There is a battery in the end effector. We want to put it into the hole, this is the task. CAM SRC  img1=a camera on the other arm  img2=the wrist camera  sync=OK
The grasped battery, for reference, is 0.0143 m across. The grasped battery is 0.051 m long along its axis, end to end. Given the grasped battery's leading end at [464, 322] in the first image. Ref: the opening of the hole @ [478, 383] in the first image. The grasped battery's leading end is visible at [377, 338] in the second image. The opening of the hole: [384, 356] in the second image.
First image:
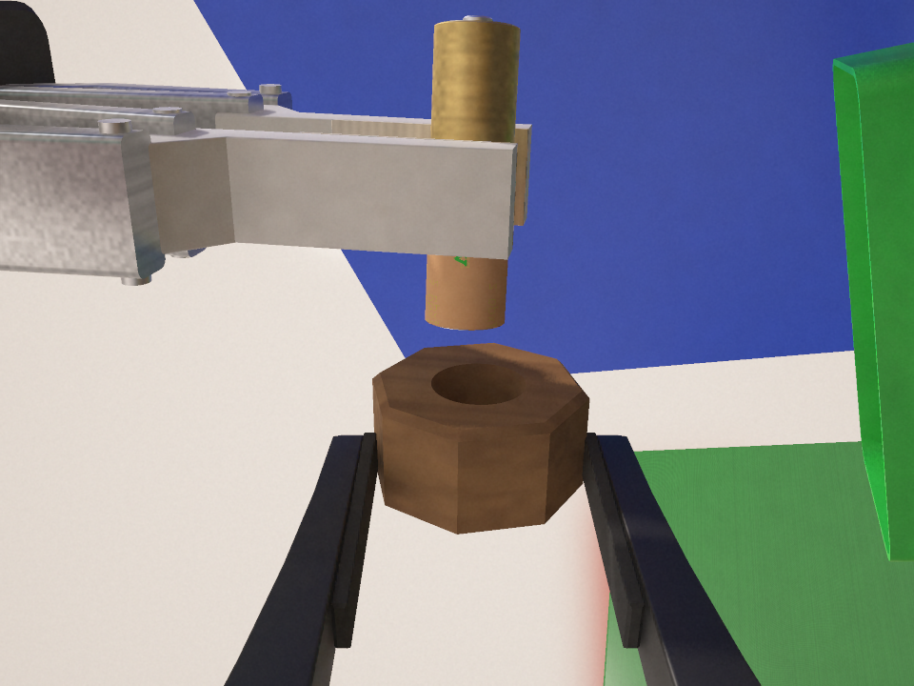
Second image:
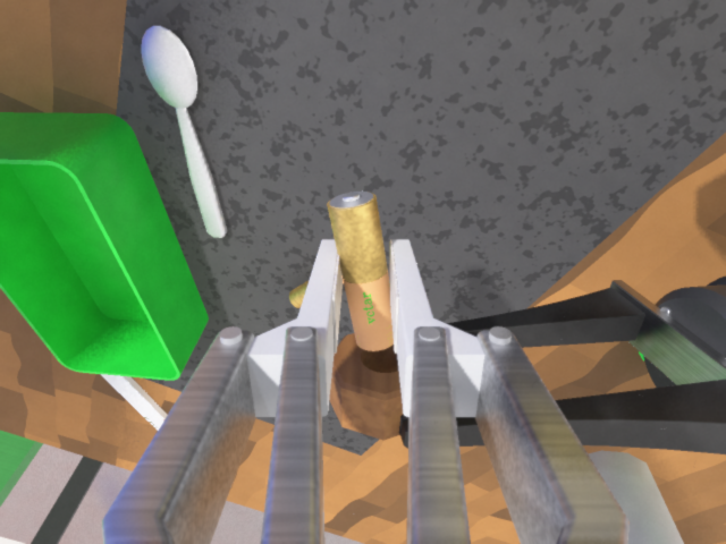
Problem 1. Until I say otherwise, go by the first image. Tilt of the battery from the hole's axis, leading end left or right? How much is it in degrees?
2° left

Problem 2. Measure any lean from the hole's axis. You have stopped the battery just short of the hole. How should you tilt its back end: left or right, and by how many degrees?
Left, 2°

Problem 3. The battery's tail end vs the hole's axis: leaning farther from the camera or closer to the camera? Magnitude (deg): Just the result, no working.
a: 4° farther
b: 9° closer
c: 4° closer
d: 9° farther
d

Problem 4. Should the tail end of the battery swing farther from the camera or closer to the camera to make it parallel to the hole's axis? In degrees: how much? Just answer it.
9° closer
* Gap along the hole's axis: 10.4 mm
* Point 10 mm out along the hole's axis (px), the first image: [479, 331]

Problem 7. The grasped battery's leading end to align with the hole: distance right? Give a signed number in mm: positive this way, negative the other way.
2.7

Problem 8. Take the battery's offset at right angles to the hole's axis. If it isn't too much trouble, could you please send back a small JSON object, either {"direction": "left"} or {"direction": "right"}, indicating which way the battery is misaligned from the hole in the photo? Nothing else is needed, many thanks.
{"direction": "left"}
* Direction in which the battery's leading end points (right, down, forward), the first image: [-0.04, 0.97, 0.24]
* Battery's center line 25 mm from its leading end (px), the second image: [365, 274]
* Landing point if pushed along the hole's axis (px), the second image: [376, 362]
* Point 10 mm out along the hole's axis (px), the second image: [385, 333]
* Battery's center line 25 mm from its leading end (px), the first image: [470, 180]

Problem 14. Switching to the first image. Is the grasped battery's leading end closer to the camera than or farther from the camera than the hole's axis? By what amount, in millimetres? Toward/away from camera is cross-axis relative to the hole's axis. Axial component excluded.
3.4 mm farther
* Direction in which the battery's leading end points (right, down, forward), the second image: [0.16, 0.87, 0.46]
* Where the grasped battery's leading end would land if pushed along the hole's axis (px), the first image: [464, 374]
